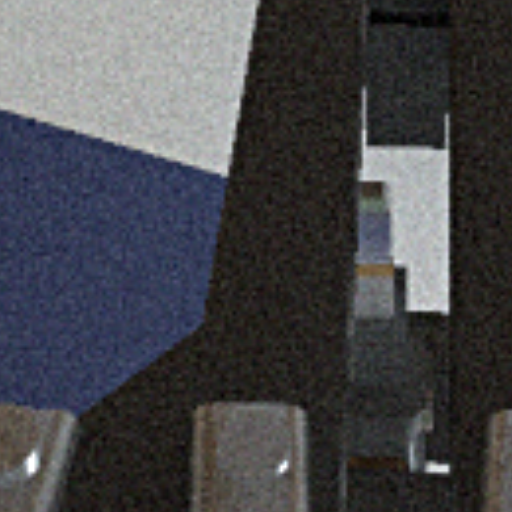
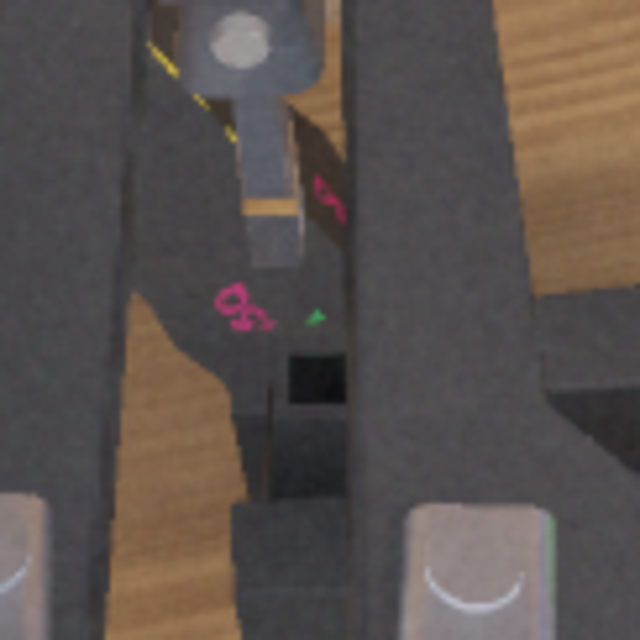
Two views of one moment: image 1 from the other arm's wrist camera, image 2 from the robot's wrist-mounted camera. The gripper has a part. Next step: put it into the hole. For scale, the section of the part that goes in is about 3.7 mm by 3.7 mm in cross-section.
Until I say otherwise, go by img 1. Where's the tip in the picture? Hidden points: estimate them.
[372, 190]

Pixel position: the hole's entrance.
[407, 120]

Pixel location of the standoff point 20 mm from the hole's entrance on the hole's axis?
[405, 293]

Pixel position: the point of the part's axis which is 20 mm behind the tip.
[373, 336]

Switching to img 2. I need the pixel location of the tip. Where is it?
[280, 255]

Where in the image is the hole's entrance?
[317, 376]

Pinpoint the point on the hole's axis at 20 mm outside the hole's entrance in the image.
[326, 214]

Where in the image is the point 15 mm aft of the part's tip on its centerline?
[263, 129]

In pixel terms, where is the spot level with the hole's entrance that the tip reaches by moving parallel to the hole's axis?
[277, 338]

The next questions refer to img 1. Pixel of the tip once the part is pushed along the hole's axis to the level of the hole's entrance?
[372, 97]

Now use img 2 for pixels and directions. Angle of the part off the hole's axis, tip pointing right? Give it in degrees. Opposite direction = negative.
6

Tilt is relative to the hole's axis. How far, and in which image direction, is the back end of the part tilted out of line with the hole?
6° to the left

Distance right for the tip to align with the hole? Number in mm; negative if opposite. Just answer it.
3.2

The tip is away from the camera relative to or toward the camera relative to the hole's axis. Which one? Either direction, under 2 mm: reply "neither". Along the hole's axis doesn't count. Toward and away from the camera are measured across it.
away

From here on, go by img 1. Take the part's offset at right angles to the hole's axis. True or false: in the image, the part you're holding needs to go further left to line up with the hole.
False
